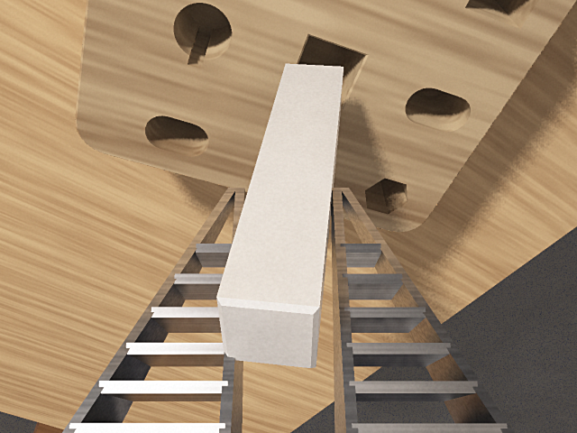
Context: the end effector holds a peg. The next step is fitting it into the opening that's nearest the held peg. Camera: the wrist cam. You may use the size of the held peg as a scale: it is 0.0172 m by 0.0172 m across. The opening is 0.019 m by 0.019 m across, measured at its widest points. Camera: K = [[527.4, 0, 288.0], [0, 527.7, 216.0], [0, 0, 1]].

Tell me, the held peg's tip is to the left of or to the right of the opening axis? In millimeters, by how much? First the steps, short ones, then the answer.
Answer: Tip at (313, 90), opening at (326, 73)
Gap along the axis ≈ 10.2 mm
Pushed straight in, it lands at (312, 75)
Its miss has a component of 13.9 px to the left
Scale that way ≈ 3.13 px/mm
Offset = 13.9 / 3.13 = 4.4 mm
Final answer: left, 4.4 mm

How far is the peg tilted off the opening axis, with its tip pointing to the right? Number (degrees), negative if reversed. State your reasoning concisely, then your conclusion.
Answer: Tip at (313, 90)
50 mm back along its center line: (295, 189)
If it were straight, that would be at (321, 190)
The difference has a component of 25.8 px to the left
At about 4.26 px/mm, that's 25.8 / 4.26 = 6.1 mm
Its tail end leans asin(6.1 / 50) = 7° that way, so its tip points to the right
Final answer: 7

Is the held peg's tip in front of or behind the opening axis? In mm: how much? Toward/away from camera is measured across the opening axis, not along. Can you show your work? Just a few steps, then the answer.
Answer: Tip at (313, 90), opening at (326, 73)
Gap along the axis ≈ 10.2 mm
Pushed straight in, it lands at (312, 75)
Its miss has a component of 0.2 px away from the viewer
Scale that way ≈ 2.9 px/mm
Offset = 0.2 / 2.9 = 0.1 mm
Final answer: behind, 0.1 mm

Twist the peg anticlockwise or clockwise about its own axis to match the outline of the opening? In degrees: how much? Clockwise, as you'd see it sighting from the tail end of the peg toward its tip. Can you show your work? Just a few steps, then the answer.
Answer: Across its tip, its midline runs from (289, 88) to (338, 91)
Matched to the opening, that would run from (290, 81) to (336, 99)
So it's rolled about 19° anticlockwise
Final answer: clockwise, 19°

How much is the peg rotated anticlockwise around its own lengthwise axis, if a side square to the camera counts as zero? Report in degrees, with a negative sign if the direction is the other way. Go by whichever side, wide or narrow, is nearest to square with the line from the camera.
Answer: 8
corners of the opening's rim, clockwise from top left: (309, 36), (366, 56), (342, 107), (288, 90)
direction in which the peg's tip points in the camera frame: [0.12, -0.65, 0.75]
